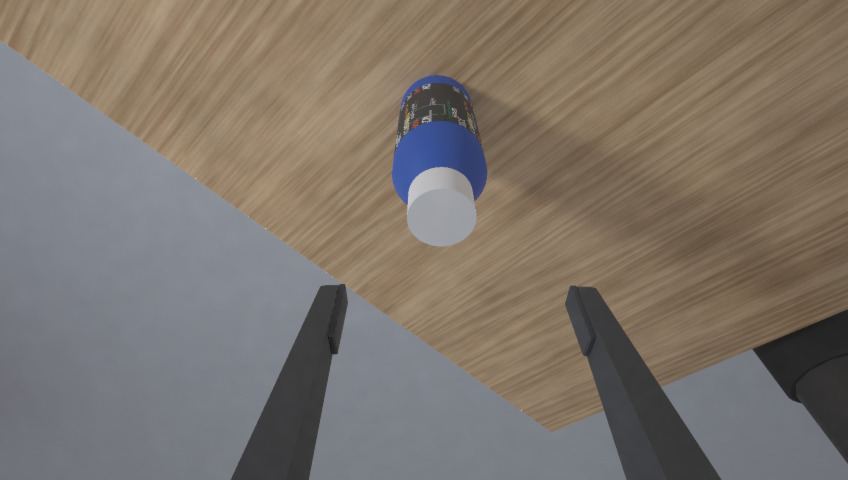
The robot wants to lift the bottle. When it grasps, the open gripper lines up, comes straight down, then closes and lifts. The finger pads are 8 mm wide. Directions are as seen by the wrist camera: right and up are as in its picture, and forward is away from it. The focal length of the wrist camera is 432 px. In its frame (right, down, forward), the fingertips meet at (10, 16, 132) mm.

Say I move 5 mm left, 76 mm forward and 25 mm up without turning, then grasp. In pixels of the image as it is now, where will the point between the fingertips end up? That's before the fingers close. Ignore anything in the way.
(434, 221)

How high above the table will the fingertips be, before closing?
90 mm

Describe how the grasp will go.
It slips out as the fingers close.
